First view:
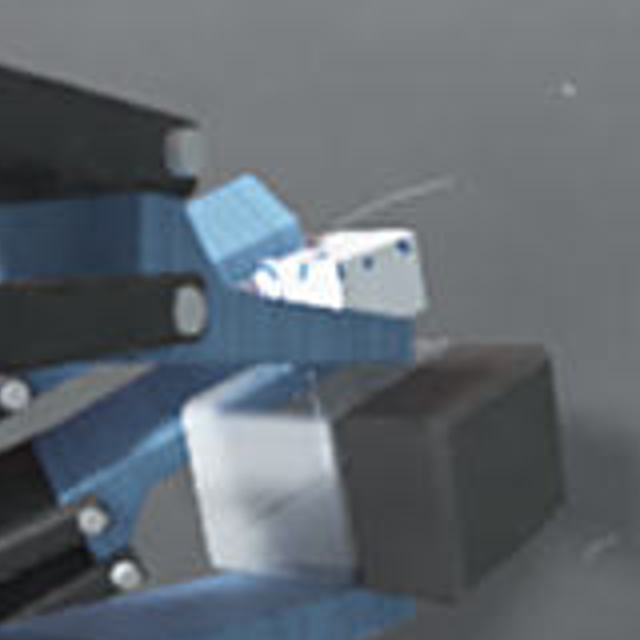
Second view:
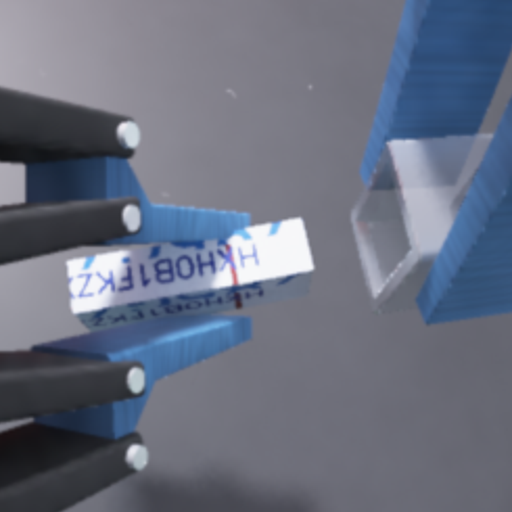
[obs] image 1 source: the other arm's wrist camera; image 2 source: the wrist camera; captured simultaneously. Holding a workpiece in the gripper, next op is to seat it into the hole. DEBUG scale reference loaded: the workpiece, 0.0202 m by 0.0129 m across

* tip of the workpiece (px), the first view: (381, 285)
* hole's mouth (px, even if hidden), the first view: (266, 450)
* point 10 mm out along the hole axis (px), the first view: (210, 445)
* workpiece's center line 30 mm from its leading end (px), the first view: (251, 286)
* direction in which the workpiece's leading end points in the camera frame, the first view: [0.73, 0.03, -0.69]
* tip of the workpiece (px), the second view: (304, 258)
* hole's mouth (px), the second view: (380, 233)
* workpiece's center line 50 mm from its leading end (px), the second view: (105, 295)
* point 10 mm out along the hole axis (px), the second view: (330, 239)
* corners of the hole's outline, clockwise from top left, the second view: (387, 174), (406, 244), (374, 287), (359, 224)
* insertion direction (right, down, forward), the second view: [0.99, -0.10, 0.10]
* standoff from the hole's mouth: 5.1 mm
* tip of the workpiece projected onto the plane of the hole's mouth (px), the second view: (324, 256)
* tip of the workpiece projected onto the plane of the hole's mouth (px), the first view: (408, 285)
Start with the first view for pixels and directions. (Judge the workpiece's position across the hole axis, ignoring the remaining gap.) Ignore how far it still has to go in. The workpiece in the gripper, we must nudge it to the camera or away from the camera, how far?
To the camera, 35.3 mm.
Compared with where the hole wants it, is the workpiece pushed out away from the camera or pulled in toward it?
Pushed out
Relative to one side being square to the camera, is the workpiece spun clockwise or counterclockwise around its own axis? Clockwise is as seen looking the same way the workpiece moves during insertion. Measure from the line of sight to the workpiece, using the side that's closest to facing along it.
clockwise
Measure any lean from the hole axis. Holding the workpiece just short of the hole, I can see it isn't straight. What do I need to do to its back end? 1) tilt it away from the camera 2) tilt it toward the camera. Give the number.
2
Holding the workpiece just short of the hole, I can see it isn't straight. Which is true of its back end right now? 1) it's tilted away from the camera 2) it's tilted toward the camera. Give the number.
1
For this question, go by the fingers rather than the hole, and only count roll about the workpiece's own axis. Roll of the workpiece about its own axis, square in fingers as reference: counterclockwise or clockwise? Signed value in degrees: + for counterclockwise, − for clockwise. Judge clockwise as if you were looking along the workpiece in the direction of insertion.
24.0
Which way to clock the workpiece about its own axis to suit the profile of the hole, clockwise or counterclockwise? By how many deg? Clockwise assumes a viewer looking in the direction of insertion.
counterclockwise, 0.6°
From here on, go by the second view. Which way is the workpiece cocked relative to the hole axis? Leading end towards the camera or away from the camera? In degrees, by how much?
towards, 6.3°
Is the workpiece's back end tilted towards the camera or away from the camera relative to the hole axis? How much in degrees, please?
away, 6.3°
